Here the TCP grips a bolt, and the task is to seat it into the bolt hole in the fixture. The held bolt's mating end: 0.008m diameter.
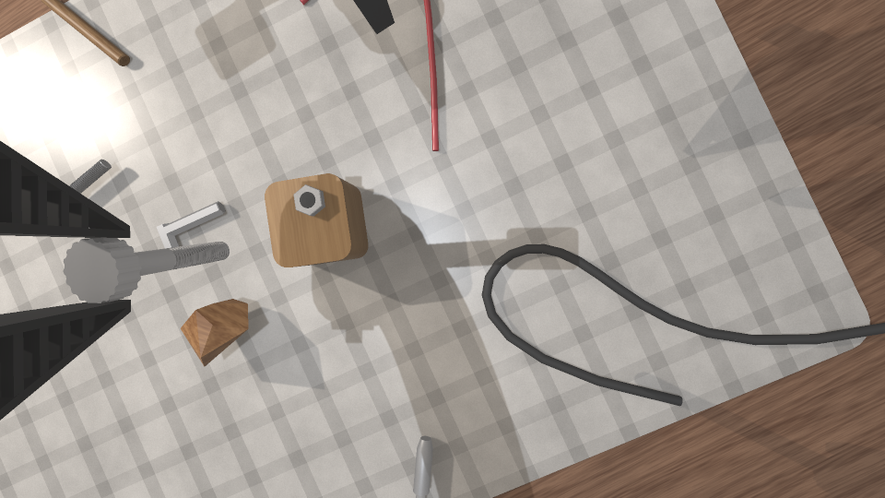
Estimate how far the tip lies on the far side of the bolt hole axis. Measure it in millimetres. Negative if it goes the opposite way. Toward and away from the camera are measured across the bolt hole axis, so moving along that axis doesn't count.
6.6
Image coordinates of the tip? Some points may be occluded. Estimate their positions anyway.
(221, 250)
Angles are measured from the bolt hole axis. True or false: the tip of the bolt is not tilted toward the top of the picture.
False
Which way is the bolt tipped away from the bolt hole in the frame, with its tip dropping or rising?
rising
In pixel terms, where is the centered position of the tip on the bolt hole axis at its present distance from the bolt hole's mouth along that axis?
(245, 181)
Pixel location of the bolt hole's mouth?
(307, 200)
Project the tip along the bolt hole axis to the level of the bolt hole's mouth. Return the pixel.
(289, 249)
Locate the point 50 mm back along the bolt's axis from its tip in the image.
(107, 269)
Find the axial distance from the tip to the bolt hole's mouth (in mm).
67.4 mm
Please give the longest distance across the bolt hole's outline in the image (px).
16 px
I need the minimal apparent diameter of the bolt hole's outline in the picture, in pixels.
16 px
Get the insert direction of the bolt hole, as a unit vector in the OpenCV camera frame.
[0.08, -0.01, 1.00]
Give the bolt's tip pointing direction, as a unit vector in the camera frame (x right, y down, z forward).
[0.19, -0.11, 0.97]
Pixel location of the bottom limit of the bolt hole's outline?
(306, 208)
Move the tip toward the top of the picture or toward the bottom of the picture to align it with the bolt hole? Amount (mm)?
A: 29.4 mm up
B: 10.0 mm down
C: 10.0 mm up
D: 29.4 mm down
A
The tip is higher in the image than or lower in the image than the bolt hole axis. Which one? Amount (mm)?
lower, 29.4 mm
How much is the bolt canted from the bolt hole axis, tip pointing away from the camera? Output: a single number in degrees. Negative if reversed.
-6
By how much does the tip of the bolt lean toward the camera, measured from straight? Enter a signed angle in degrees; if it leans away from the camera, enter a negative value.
6°
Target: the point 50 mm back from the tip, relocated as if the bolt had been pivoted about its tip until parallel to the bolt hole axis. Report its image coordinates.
(124, 251)
